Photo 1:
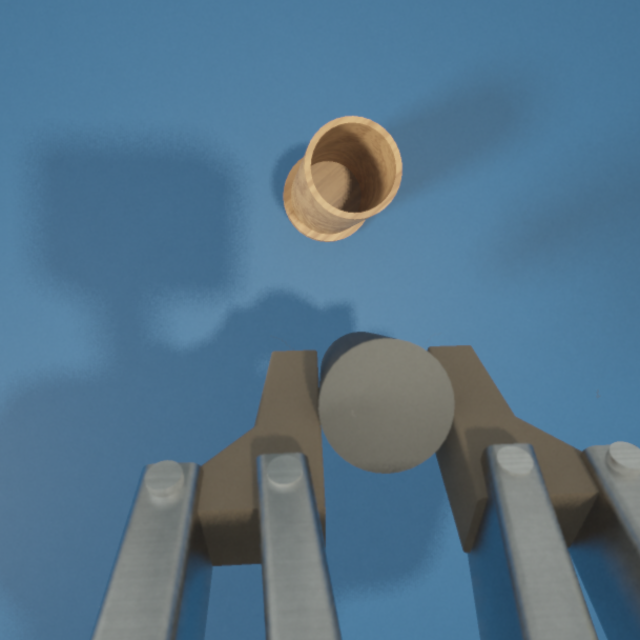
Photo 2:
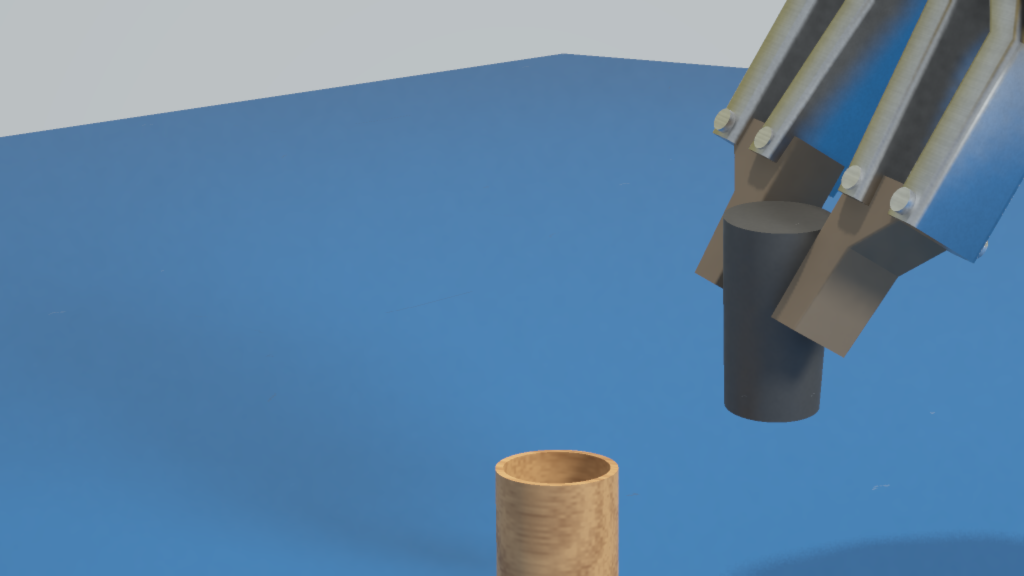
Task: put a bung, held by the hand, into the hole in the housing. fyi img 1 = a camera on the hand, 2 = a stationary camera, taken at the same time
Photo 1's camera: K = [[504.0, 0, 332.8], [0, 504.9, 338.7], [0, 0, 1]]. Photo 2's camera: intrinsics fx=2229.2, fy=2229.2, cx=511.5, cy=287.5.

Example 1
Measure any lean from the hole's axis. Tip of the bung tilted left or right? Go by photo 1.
Right
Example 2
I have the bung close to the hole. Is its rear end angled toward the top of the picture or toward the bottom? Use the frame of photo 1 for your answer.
Top
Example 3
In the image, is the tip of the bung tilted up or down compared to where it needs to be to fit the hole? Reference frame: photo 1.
down
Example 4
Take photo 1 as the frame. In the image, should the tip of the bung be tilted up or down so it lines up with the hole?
up
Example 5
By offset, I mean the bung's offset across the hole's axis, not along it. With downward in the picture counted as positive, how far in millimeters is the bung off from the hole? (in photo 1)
+44.6 mm
